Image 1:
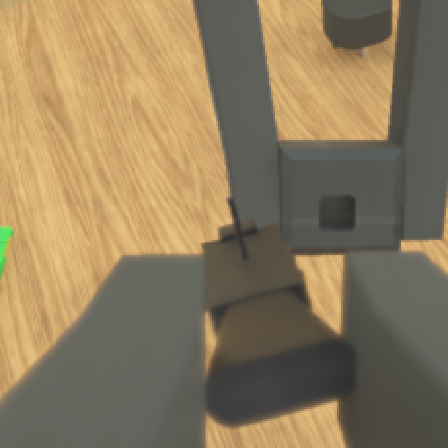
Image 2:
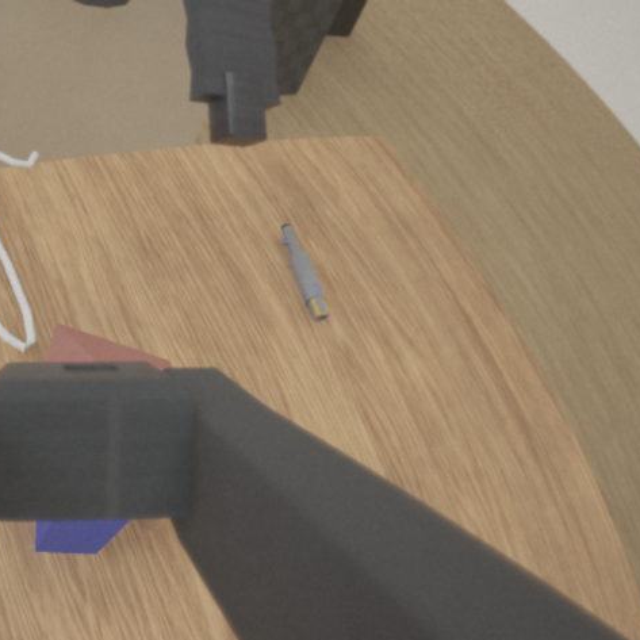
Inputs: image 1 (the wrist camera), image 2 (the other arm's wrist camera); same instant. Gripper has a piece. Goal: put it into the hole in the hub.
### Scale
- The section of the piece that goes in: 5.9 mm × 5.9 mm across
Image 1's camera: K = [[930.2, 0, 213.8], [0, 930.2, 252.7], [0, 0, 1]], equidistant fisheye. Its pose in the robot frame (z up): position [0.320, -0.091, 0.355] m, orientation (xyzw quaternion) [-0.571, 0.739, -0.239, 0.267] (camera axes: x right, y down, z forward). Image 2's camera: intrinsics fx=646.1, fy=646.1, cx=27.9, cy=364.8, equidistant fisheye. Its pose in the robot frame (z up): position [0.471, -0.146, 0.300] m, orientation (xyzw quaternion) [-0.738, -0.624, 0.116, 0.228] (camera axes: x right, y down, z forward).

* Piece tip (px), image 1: (239, 240)
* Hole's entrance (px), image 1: (337, 213)
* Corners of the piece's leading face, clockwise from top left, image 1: (216, 227), (253, 217), (263, 253), (226, 263)
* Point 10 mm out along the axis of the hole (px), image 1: (345, 223)
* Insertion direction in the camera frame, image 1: [-0.01, -0.21, 0.98]
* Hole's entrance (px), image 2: (90, 367)
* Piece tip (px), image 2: (238, 141)
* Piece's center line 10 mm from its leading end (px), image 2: (233, 69)
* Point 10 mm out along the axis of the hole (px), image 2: (90, 288)
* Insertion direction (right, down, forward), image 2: [0.01, 0.99, 0.12]
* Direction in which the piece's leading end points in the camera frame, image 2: [0.02, 0.99, 0.13]
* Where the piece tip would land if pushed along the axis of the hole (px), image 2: (239, 367)
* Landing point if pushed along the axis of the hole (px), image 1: (233, 208)
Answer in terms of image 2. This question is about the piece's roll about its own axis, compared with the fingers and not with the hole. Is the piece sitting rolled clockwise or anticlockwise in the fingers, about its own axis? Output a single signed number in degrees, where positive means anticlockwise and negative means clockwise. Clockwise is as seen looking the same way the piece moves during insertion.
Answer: 14.5
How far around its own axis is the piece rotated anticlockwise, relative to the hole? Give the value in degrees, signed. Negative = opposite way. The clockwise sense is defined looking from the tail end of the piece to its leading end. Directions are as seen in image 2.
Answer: 14.5
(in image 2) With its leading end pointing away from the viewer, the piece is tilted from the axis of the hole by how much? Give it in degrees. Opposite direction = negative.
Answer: 0.7
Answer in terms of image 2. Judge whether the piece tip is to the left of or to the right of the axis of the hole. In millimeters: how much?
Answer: Right, 19 mm
